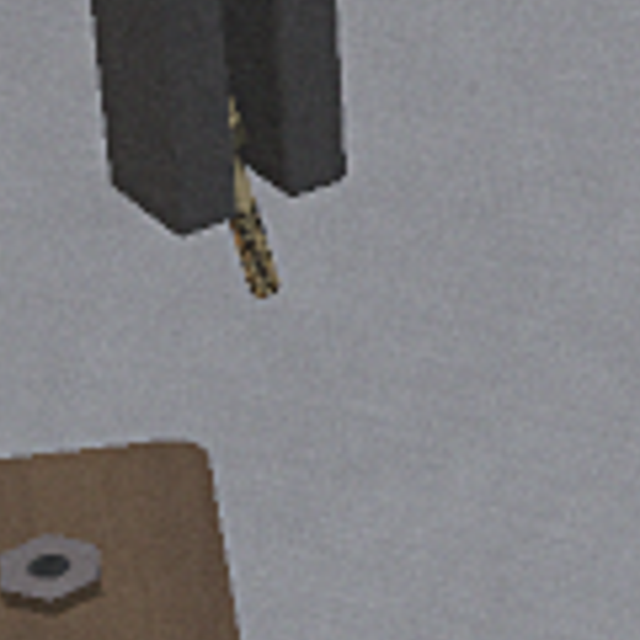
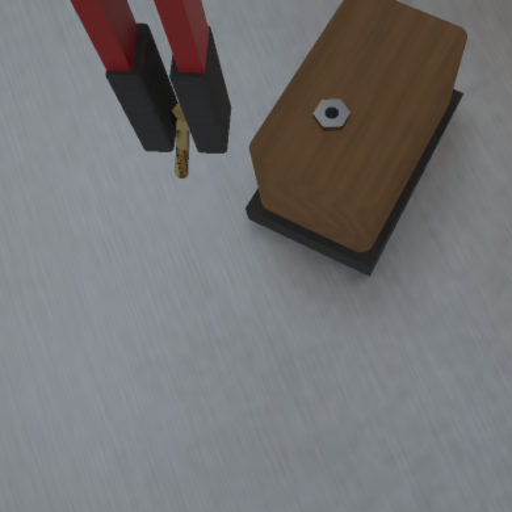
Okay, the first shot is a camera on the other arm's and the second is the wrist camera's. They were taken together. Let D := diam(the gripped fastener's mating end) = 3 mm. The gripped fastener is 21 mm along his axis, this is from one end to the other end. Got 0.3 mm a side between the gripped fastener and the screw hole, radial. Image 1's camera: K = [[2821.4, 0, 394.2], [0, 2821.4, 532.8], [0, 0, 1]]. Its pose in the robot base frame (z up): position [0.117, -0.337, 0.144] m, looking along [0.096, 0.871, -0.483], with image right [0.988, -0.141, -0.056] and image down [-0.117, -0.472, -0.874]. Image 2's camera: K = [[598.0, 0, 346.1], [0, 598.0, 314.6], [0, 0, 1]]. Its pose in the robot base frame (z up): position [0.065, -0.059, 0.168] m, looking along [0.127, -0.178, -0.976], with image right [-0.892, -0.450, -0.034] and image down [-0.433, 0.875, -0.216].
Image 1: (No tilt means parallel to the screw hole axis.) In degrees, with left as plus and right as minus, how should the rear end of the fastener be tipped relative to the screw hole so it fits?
-10°

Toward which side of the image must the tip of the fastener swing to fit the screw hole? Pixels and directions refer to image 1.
Left

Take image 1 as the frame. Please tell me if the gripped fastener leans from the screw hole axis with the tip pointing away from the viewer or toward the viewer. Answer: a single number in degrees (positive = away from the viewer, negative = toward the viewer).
12

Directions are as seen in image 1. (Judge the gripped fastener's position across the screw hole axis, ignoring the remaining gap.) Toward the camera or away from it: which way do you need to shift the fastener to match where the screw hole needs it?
Toward

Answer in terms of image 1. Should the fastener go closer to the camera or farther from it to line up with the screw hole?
Closer
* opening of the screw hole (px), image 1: [48, 566]
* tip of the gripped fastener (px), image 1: [265, 287]
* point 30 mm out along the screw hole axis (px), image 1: [5, 251]
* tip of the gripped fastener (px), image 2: [181, 173]
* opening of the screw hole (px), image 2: [331, 112]
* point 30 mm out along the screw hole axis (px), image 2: [330, 21]
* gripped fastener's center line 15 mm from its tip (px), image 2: [183, 132]
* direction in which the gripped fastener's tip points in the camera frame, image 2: [-0.26, 0.39, 0.88]
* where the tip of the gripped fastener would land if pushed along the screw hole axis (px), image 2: [185, 183]
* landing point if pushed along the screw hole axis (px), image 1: [268, 326]

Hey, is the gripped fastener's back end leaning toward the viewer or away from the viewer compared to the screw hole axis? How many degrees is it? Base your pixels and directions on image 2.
2 degrees away

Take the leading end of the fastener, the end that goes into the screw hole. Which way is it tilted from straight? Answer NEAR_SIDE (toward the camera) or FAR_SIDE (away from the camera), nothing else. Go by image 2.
NEAR_SIDE
